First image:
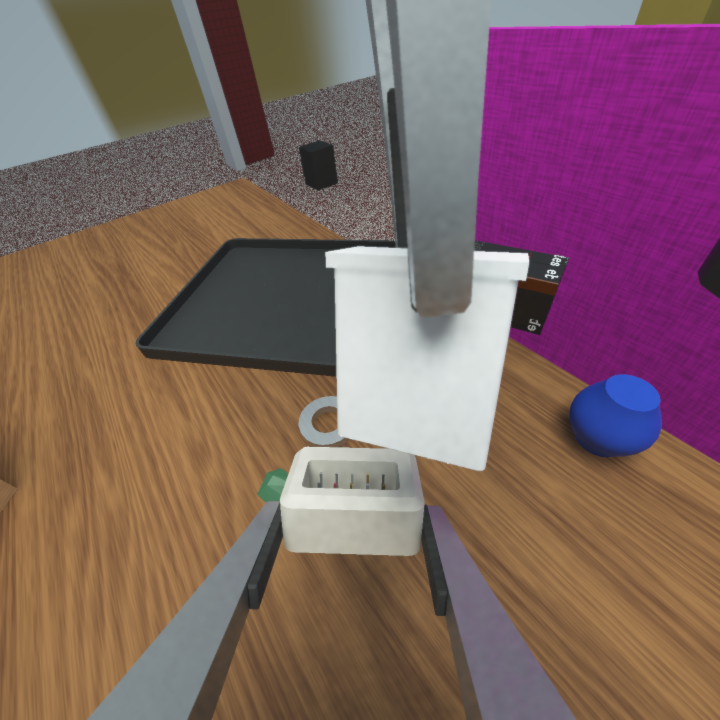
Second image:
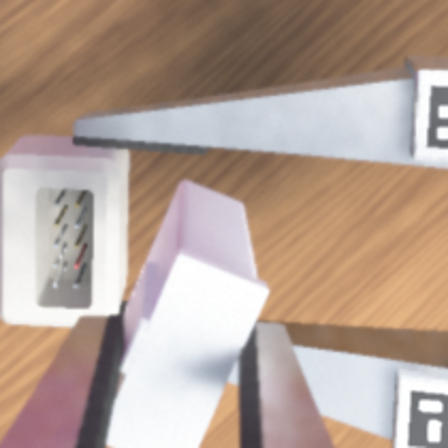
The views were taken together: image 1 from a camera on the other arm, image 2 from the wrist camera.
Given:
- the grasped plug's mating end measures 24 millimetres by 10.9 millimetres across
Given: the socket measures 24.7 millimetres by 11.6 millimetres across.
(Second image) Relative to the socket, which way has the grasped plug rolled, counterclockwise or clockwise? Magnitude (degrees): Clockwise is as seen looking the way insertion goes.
Clockwise, 21°
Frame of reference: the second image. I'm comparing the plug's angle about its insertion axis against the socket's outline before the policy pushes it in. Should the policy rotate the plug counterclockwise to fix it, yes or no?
Yes.
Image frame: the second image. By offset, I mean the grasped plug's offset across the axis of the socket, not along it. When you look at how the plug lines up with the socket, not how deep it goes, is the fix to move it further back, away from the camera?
Yes
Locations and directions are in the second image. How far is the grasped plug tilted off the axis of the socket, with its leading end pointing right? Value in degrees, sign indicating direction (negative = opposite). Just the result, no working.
-2
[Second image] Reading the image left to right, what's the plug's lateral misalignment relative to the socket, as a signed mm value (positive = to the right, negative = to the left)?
+20.6 mm
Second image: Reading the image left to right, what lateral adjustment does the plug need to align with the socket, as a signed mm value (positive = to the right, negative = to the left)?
-20.6 mm
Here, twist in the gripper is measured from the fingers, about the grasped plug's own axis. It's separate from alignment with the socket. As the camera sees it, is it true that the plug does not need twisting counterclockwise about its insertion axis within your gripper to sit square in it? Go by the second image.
No
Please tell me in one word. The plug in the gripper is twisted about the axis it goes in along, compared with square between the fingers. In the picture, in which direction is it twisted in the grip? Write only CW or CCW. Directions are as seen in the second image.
CW
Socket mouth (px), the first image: [351, 474]
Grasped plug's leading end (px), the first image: [413, 435]
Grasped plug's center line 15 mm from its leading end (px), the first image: [419, 352]
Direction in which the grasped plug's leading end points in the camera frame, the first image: [-0.01, 0.92, 0.38]
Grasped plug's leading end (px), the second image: [184, 258]
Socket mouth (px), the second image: [64, 249]
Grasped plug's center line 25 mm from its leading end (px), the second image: [182, 345]
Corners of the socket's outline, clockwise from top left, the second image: [35, 187], [94, 190], [92, 310], [34, 307]
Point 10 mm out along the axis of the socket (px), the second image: [52, 272]
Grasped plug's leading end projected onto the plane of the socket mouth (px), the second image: [191, 197]
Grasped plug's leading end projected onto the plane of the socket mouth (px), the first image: [404, 555]
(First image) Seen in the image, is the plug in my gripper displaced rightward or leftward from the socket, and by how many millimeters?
Rightward, 12.4 mm
